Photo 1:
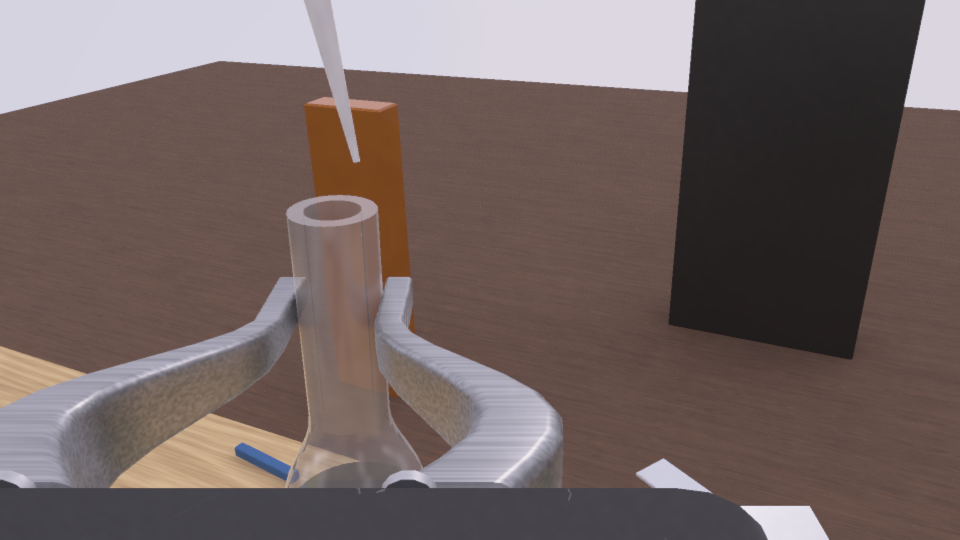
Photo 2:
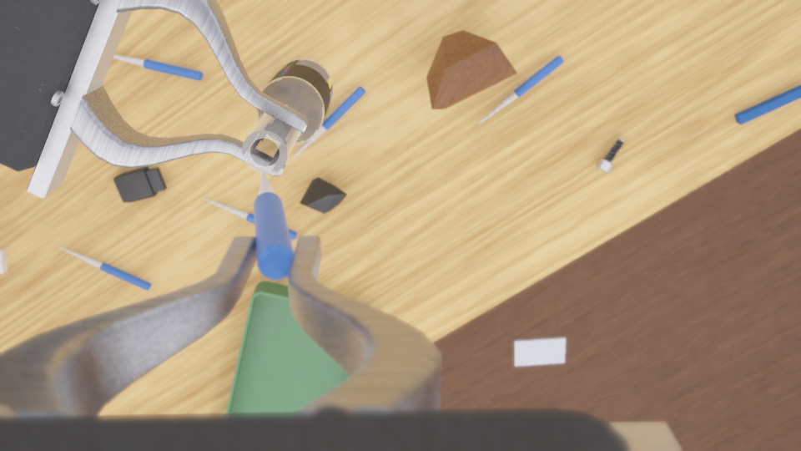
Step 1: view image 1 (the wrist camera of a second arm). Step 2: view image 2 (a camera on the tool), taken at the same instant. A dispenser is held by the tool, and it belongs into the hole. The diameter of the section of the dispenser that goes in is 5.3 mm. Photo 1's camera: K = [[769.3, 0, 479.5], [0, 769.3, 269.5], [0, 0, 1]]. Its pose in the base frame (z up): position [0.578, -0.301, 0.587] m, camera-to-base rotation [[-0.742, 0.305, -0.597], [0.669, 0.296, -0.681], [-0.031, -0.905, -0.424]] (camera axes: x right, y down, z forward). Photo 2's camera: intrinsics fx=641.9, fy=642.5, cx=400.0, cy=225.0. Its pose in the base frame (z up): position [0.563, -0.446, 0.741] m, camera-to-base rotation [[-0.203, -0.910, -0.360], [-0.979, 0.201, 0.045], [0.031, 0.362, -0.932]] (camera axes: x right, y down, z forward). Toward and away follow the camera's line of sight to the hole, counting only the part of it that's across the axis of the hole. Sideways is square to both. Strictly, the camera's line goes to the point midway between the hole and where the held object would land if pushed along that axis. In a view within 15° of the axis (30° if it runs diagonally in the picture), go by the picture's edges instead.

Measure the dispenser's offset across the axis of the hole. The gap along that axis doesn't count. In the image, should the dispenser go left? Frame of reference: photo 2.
Yes
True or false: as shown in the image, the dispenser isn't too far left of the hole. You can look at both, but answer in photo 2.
True
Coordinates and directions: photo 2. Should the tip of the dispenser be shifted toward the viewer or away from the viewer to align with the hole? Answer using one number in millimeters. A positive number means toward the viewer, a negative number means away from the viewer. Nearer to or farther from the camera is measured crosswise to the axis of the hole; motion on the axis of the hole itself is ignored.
4
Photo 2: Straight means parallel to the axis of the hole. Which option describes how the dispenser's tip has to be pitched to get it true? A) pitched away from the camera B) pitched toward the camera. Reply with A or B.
B
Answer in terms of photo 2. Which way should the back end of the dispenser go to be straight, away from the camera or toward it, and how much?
Away from the camera, 11 degrees.
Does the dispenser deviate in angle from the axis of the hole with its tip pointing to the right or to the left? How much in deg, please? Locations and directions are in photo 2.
7 degrees left
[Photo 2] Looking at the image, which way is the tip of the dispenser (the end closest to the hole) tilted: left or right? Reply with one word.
left
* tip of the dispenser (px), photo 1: (356, 161)
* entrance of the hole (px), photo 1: (332, 210)
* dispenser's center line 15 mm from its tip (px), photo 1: (332, 63)
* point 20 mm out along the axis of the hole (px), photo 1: (321, 80)
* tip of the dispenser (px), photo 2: (263, 174)
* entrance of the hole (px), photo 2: (264, 152)
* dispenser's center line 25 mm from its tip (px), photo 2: (266, 193)
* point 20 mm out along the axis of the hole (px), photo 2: (252, 172)
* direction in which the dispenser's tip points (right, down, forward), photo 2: [-0.23, -0.28, 0.93]
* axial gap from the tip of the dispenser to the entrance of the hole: 7 mm
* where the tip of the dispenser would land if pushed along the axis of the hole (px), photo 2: (267, 167)
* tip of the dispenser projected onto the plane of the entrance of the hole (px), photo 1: (359, 204)
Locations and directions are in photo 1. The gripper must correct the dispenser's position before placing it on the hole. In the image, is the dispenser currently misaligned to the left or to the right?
To the right
